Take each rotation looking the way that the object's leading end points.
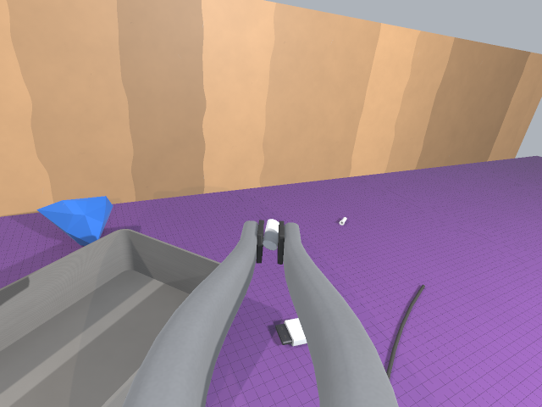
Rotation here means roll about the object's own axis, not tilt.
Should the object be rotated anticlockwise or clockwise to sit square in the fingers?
anticlockwise
